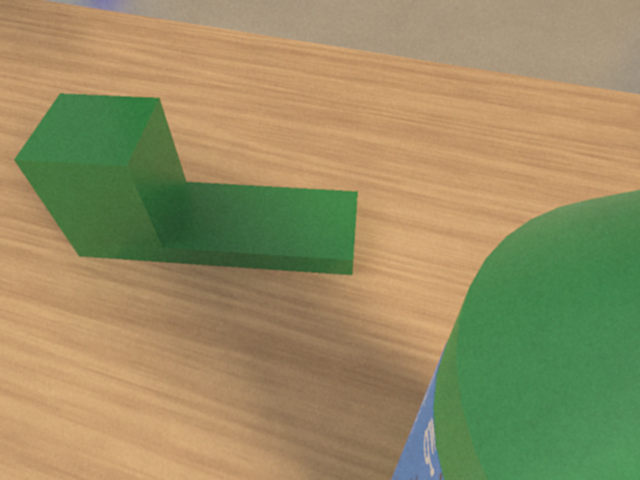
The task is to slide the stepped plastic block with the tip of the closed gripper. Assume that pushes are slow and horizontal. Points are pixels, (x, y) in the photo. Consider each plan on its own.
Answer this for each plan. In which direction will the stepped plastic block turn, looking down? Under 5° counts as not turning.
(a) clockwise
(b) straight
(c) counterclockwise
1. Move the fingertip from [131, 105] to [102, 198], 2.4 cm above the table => c
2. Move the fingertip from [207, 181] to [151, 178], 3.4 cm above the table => b
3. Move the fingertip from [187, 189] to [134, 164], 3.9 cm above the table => b
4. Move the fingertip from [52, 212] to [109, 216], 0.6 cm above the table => b
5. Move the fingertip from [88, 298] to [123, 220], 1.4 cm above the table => a
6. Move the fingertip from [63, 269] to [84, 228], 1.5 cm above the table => a
